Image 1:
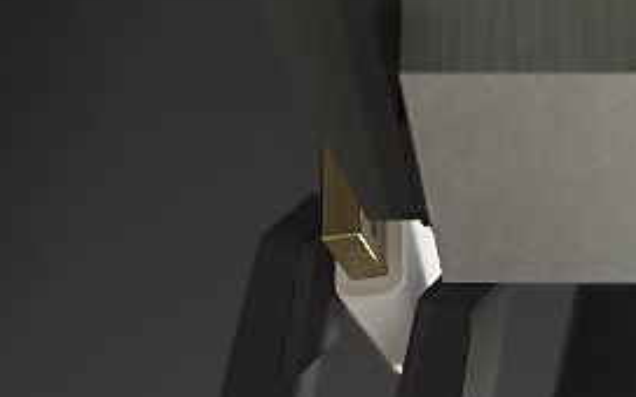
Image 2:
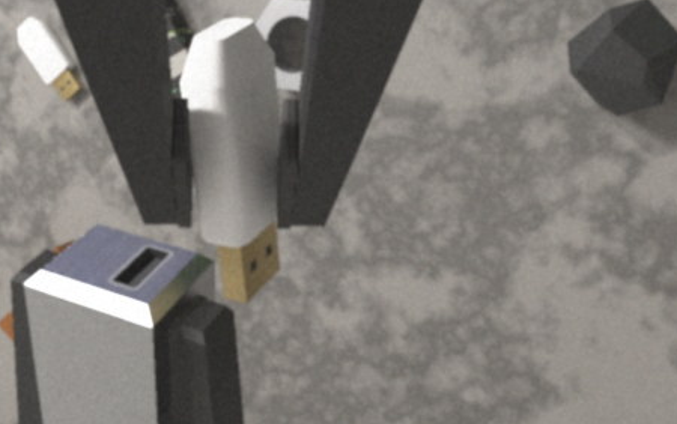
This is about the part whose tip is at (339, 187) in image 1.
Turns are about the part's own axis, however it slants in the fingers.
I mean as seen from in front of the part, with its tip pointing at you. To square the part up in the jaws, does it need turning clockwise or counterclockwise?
clockwise
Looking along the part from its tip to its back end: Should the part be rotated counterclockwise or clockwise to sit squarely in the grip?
clockwise
